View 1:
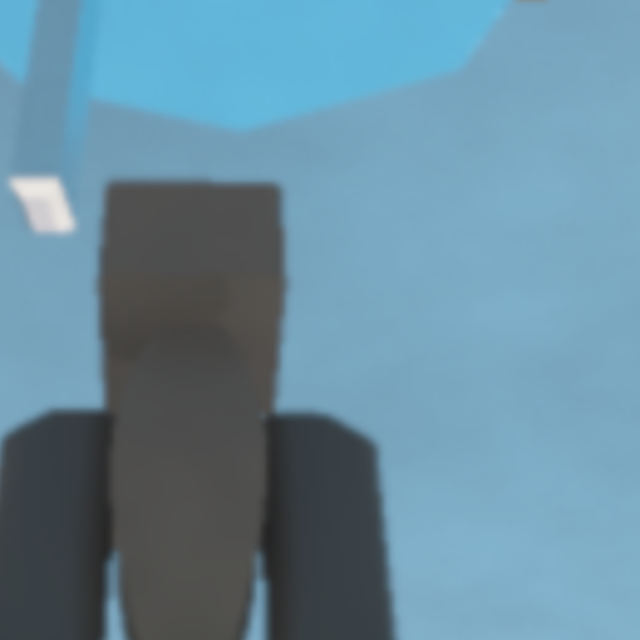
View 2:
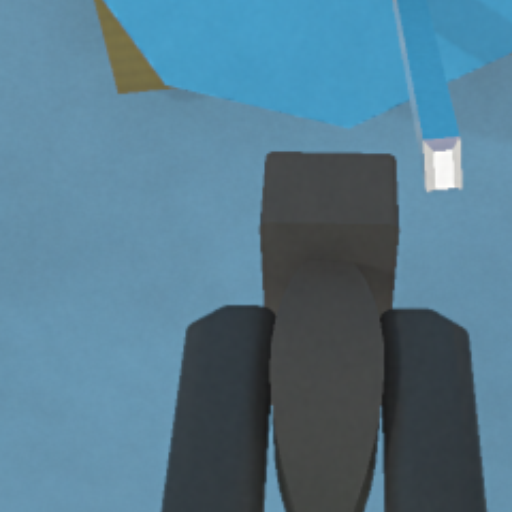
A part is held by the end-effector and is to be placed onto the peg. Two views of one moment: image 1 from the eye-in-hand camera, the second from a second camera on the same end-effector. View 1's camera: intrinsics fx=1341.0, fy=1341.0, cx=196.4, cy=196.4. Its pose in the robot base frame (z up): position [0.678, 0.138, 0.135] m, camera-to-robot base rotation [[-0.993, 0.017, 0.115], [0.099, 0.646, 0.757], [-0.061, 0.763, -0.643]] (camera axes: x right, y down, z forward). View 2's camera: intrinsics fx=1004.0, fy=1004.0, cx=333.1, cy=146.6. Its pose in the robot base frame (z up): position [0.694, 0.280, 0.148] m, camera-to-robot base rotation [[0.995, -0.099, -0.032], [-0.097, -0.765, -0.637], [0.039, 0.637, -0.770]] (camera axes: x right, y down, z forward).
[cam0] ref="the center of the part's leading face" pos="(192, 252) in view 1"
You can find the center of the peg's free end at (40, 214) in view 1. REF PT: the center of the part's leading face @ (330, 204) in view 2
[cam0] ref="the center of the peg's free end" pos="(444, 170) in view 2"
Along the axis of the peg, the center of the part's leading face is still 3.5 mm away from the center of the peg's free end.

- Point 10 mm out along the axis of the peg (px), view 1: (24, 333)
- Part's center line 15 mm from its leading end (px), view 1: (189, 424)
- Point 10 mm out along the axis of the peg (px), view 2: (457, 232)
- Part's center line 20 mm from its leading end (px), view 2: (326, 383)
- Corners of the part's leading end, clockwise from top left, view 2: (265, 149), (396, 151), (388, 253), (270, 251)
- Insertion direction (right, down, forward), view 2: [-0.03, -0.55, 0.83]
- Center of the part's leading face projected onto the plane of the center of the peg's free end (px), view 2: (329, 183)
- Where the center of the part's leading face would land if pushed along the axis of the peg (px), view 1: (195, 211)

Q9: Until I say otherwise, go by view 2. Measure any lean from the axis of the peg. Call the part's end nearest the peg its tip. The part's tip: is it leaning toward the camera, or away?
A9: toward

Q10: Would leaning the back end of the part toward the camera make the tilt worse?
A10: No

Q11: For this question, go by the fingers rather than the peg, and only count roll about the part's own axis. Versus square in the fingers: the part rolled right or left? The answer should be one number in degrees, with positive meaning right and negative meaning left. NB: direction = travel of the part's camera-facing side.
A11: 0

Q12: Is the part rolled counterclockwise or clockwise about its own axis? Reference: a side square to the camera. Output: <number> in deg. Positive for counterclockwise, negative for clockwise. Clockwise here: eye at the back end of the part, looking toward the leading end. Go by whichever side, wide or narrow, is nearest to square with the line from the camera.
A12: 0

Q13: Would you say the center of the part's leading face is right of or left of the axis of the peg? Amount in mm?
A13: 11.5 mm left

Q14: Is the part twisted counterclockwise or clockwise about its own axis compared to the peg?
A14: Clockwise
